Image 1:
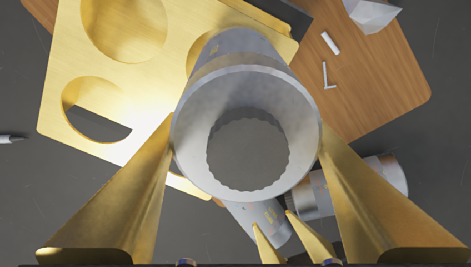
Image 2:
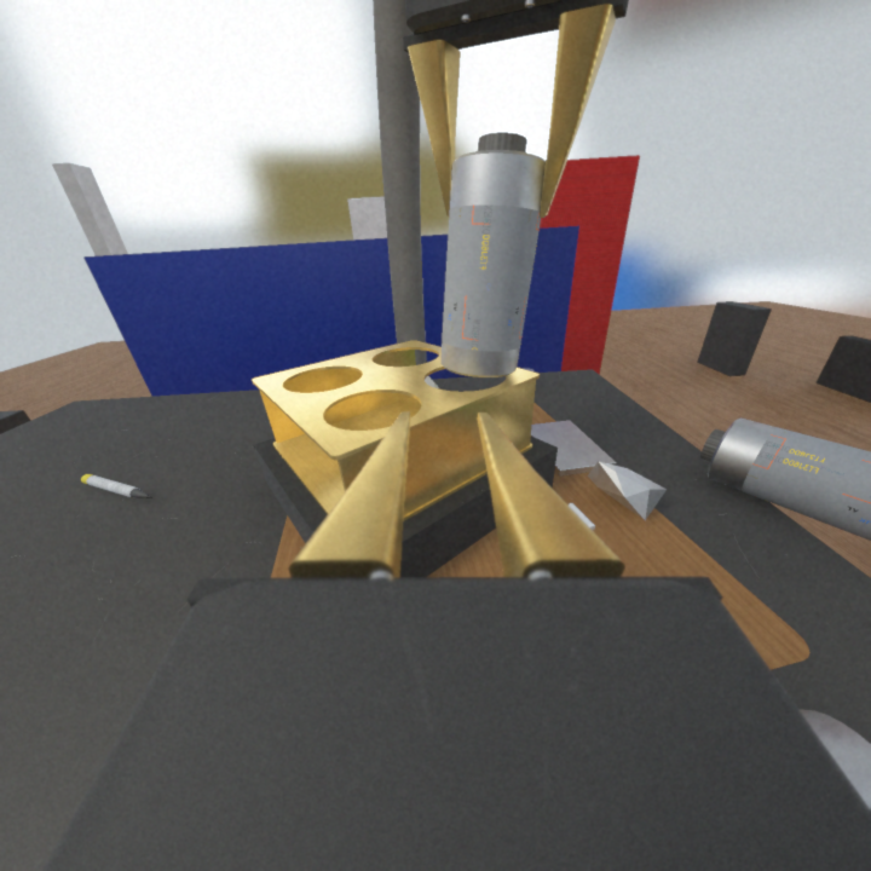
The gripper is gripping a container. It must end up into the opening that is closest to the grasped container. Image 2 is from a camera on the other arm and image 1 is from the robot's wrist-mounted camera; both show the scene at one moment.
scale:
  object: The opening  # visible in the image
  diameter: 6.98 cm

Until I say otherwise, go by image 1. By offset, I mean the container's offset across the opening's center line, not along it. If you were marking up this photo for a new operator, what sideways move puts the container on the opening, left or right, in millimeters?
Left, 8.4 mm

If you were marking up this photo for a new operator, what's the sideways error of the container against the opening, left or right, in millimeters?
Right, 8.4 mm

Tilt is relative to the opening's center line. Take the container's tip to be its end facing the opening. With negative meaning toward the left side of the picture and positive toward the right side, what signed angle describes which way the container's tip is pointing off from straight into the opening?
-3°

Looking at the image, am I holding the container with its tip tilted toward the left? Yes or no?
Yes

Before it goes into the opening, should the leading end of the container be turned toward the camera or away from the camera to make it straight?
toward

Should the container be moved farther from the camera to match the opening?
Yes

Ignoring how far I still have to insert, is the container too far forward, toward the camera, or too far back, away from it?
It's too far forward.
